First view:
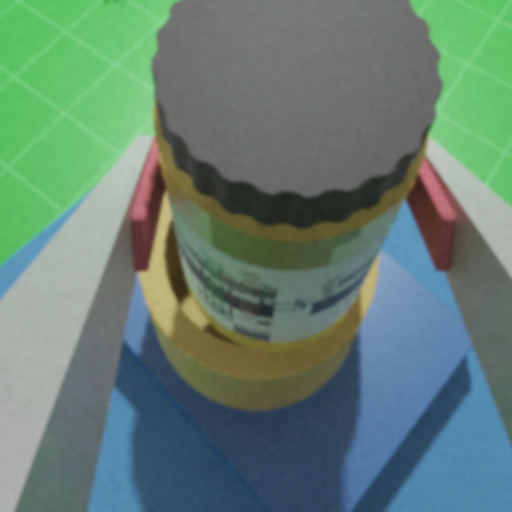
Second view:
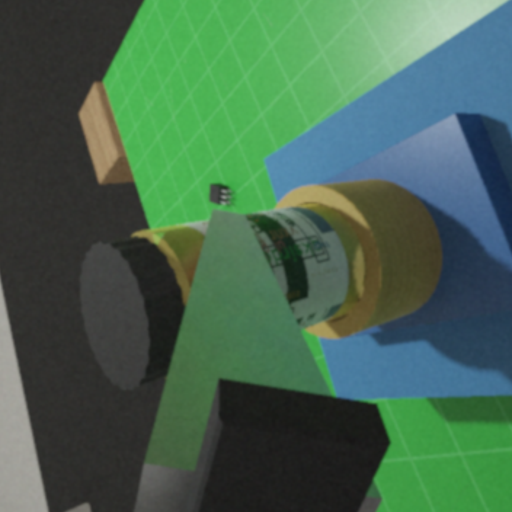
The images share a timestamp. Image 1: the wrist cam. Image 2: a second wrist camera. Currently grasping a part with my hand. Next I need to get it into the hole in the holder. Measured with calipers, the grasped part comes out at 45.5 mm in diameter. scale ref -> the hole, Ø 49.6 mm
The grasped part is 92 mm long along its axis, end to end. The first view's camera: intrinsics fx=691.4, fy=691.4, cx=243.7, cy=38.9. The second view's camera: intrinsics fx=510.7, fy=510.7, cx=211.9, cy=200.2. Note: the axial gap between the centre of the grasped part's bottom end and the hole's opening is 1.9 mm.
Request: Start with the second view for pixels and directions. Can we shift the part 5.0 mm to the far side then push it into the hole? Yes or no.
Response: Yes. It's already straight, so go ahead.
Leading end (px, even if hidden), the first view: (272, 257)
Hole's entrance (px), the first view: (258, 247)
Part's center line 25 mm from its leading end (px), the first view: (276, 222)
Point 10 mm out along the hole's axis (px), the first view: (258, 232)
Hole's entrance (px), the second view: (315, 261)
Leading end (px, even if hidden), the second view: (320, 259)
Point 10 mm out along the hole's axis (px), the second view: (297, 266)
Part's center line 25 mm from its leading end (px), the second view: (276, 271)
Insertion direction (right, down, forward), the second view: [0.81, -0.09, 0.58]
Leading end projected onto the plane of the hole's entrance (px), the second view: (323, 258)
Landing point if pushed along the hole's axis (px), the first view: (272, 260)
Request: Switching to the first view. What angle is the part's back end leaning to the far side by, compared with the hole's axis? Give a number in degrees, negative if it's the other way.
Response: -2
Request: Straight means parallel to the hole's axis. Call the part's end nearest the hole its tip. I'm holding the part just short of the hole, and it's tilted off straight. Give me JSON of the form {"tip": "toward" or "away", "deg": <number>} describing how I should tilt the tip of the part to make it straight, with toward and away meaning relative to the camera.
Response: {"tip": "toward", "deg": 2}
